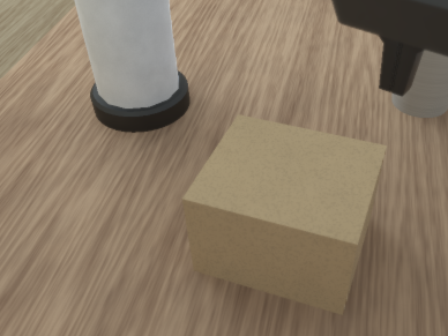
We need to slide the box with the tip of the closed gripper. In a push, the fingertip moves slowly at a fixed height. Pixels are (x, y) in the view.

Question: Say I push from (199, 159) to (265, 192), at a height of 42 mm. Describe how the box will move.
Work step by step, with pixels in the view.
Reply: In the view, it goes mostly right.
The center of mass is at (287, 209). Projected to the push's height, it's at (288, 200).
The push's line passes through the center of mass.
Pushing right, through the center of mass, slides it with almost no turn.
Answer: It slides along with almost no turn.
